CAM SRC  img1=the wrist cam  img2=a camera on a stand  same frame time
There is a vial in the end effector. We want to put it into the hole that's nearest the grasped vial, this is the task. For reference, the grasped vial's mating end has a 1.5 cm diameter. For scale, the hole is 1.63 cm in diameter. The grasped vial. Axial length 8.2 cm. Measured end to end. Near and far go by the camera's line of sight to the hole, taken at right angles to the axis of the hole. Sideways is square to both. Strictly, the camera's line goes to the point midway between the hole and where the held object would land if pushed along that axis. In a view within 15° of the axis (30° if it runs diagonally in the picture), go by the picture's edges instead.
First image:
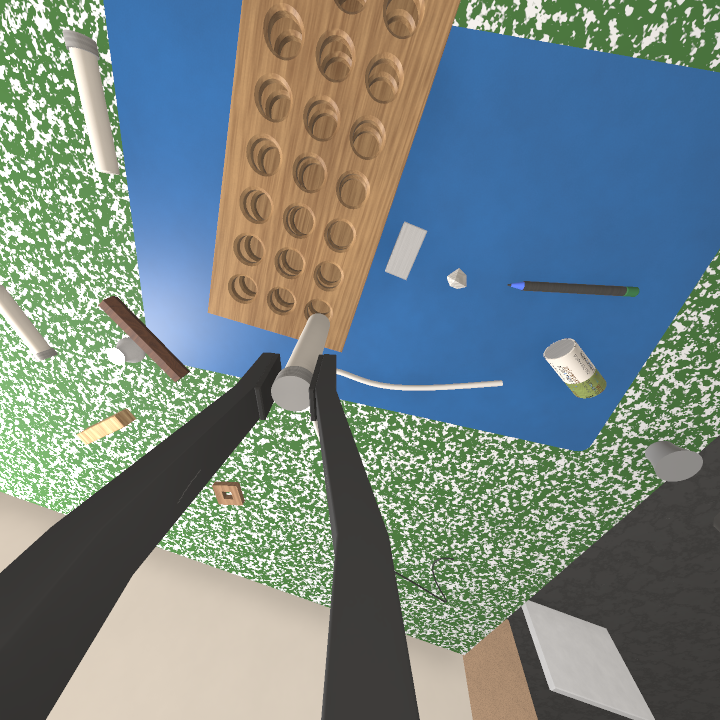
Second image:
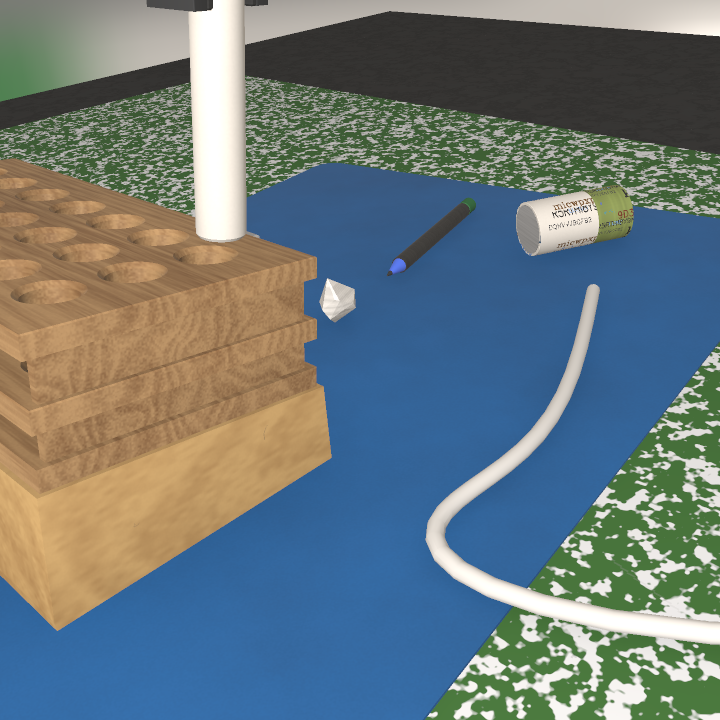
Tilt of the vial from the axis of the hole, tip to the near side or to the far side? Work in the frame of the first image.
Near side
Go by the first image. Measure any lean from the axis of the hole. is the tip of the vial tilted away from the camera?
no
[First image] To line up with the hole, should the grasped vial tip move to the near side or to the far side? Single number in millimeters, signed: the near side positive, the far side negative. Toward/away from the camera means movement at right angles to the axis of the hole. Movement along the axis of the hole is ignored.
+5
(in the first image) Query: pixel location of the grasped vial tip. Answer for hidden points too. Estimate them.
(319, 323)
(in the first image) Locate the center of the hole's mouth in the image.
(318, 312)
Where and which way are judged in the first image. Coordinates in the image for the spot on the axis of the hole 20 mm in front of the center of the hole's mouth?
(314, 322)
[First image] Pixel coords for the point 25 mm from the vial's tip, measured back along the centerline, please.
(313, 338)
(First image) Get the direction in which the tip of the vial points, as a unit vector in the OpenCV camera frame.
[0.01, -0.47, 0.88]
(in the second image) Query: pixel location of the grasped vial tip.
(221, 235)
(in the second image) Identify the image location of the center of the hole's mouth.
(205, 254)
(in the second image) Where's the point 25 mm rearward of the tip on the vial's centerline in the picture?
(219, 151)
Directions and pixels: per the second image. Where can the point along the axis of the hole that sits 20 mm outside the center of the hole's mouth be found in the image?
(202, 189)
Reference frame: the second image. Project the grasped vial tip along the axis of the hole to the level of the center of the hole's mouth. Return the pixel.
(222, 256)
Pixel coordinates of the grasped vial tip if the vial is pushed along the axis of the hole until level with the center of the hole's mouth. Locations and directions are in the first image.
(320, 320)
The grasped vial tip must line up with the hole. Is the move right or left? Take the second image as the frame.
Left
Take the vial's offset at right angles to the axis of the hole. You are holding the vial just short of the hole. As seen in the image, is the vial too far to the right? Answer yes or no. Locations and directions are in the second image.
Yes
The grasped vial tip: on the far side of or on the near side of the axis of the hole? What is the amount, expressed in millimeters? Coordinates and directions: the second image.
2 mm to the near side
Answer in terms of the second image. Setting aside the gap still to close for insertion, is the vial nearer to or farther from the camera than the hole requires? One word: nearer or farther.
nearer
